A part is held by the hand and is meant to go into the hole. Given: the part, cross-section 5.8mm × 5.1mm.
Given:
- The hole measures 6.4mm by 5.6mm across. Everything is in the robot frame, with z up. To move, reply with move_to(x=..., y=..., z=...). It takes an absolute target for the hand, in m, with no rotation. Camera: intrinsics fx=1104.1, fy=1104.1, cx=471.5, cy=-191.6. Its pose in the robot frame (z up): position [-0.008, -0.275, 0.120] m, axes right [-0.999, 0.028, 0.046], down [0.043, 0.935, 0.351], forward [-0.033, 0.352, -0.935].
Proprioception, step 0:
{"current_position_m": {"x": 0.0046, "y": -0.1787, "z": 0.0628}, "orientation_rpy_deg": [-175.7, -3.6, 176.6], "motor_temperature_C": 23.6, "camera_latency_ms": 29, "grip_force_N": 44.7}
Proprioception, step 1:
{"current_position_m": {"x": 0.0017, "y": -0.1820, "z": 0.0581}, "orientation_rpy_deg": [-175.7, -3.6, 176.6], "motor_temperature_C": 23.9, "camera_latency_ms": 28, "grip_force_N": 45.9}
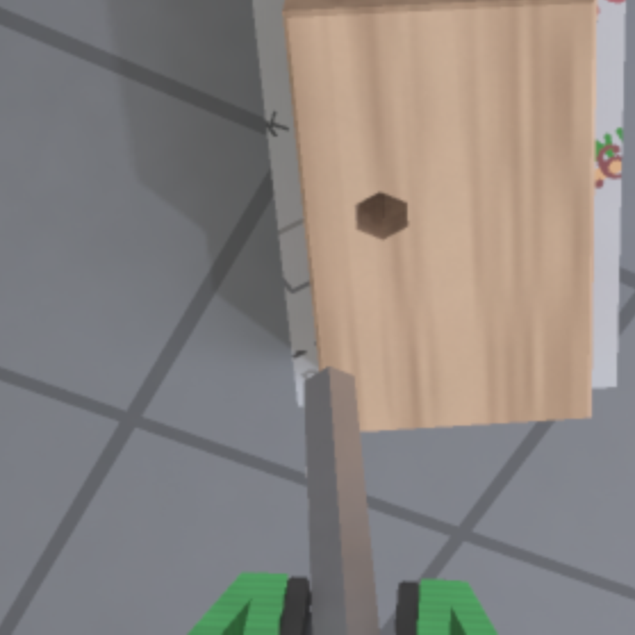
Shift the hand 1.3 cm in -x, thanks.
move_to(x=-0.0113, y=-0.1820, z=0.0581)
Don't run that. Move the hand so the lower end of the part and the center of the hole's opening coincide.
move_to(x=-0.0039, y=-0.1940, z=0.0474)
